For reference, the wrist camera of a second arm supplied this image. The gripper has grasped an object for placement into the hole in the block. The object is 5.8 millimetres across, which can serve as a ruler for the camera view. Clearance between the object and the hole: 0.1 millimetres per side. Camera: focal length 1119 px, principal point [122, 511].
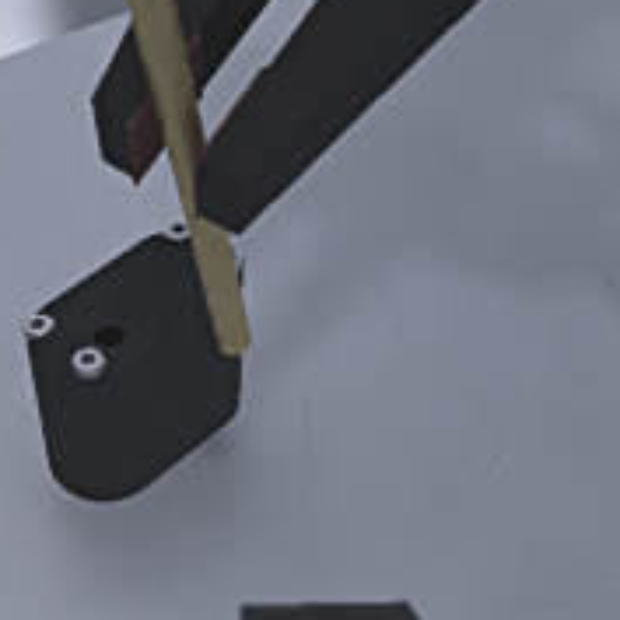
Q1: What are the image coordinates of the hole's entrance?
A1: [109, 335]
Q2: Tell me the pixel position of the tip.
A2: [235, 342]
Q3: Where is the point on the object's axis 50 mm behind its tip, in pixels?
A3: [172, 90]
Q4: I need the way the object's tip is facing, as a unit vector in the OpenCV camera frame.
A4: [0.25, 0.58, 0.77]
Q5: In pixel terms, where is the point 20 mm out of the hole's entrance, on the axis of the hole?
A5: [101, 253]
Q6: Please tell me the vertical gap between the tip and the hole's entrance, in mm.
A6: 14.1 mm
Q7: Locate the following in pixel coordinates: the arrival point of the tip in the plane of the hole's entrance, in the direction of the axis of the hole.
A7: [235, 399]
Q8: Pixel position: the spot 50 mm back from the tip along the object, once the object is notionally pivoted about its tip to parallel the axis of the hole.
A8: [238, 74]
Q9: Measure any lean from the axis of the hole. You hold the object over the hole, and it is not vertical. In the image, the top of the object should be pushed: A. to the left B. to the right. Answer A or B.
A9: B
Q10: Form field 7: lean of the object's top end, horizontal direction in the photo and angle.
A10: Left, 11°
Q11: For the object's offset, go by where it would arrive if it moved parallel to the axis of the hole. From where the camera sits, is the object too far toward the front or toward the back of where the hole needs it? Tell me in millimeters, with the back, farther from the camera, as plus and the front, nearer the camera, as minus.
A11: -19.1 mm
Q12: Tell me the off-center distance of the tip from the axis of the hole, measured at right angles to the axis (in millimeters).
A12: 29.9 mm
